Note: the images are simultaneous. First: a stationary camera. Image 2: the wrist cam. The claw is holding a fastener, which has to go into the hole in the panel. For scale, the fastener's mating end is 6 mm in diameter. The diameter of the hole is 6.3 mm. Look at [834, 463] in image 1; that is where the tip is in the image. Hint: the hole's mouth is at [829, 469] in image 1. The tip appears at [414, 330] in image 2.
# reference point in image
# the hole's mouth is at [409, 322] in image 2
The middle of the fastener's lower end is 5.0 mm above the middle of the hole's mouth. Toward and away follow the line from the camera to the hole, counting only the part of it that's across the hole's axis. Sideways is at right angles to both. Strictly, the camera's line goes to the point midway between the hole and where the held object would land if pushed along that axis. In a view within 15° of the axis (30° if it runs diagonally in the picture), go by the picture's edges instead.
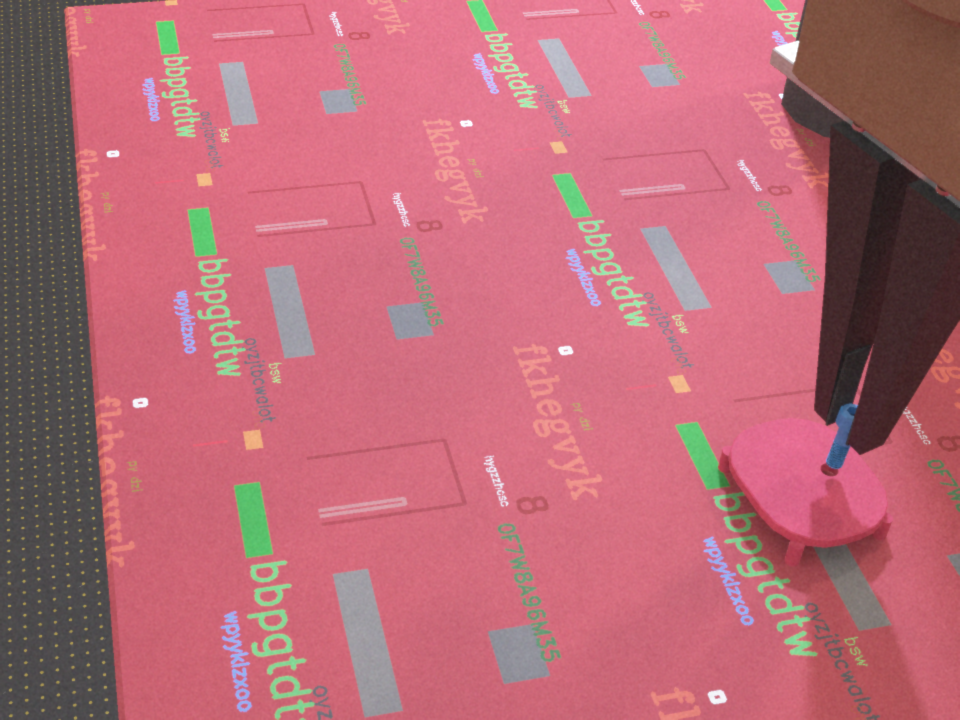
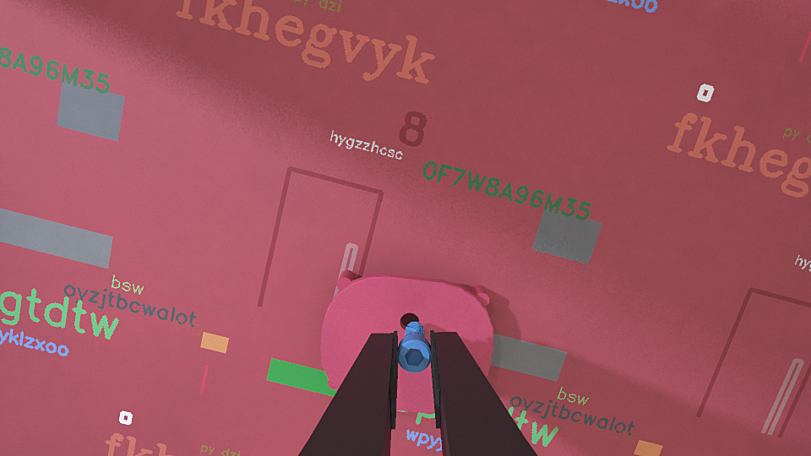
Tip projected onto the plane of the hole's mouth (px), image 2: [414, 324]
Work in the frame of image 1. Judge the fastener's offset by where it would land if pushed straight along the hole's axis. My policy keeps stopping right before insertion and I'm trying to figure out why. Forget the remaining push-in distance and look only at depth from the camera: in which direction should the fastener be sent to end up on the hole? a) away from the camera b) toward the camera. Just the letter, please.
a
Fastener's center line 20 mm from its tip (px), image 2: [414, 352]
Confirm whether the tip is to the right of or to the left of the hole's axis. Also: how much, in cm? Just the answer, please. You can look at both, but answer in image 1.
Right, 0.08 cm
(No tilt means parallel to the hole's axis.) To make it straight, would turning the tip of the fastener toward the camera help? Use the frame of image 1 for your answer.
No
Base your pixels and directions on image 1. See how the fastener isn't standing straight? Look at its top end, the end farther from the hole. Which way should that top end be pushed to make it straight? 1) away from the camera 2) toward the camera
2
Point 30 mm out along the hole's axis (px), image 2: [409, 364]
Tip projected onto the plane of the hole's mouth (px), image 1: [830, 473]
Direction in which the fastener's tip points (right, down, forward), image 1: [-0.13, 0.77, 0.62]
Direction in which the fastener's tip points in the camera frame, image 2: [0.02, -0.11, 0.99]
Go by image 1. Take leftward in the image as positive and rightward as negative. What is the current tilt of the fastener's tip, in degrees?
3°
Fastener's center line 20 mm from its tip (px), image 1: [851, 419]
